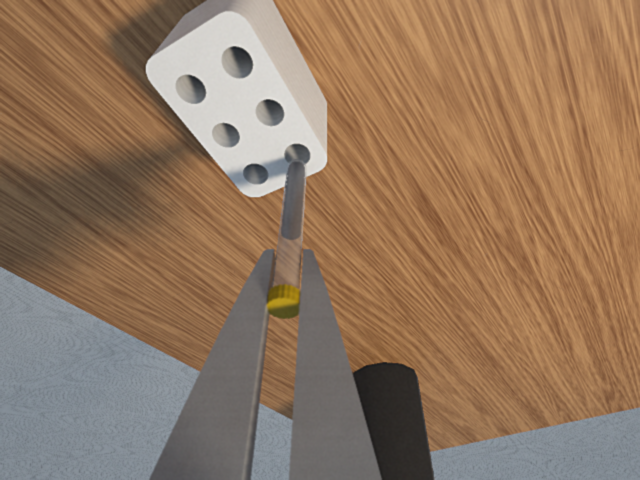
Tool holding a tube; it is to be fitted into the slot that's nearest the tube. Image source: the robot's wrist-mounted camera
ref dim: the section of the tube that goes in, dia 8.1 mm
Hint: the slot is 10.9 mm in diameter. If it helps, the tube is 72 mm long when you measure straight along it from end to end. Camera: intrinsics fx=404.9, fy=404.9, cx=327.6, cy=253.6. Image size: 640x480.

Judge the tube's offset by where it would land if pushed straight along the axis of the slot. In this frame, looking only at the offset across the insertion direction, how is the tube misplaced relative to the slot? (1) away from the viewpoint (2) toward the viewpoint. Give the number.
1

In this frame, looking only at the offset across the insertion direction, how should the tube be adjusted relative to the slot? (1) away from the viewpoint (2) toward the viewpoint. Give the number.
2

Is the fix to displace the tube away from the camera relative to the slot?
No
